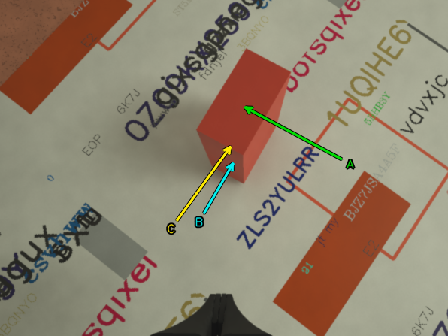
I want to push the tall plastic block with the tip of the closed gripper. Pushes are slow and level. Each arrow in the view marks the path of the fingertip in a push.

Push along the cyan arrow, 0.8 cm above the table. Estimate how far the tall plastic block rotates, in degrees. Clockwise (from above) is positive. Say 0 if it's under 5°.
0
